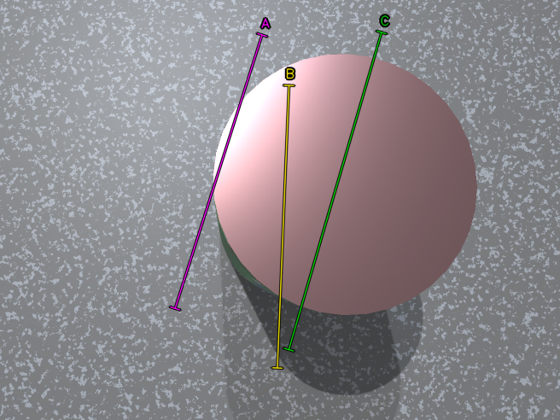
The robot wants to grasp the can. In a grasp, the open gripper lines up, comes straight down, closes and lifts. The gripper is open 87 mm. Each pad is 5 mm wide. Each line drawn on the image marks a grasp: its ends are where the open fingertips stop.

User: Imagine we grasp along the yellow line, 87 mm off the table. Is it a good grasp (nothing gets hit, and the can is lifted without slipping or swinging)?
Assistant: Yes.
